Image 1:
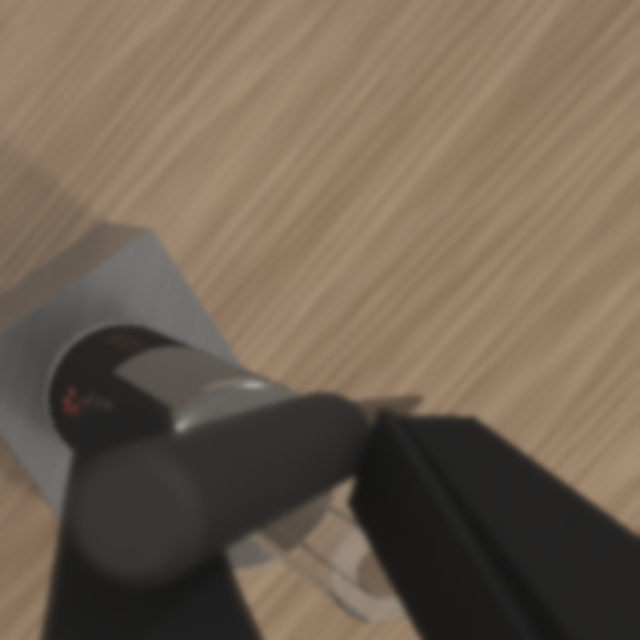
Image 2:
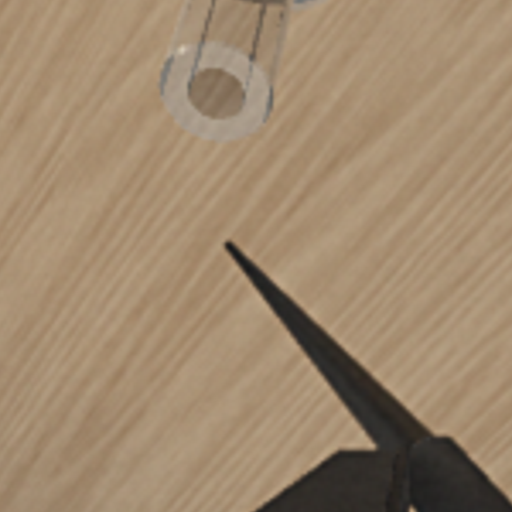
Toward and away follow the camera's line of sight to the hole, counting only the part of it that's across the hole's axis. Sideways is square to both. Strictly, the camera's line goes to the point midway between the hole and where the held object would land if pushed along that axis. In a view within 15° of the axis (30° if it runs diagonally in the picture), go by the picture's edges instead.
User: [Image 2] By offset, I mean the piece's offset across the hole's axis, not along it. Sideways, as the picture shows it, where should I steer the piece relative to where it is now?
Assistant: Further left
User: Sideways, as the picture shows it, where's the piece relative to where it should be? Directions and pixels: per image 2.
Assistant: Too far right
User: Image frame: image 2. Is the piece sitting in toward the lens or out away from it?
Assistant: out
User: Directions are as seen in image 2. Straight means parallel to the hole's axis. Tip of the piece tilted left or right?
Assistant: Left
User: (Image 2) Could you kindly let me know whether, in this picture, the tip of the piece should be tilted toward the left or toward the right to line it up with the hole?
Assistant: The tip should be tilted toward the right.
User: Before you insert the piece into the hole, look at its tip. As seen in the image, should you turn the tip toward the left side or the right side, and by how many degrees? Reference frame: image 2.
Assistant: The right side, 33.8 degrees
